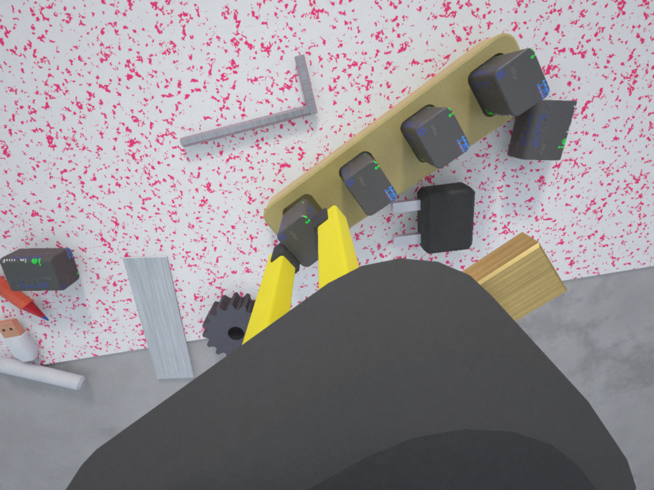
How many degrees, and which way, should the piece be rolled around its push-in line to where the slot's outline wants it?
3° clockwise.

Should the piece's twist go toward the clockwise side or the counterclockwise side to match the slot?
clockwise
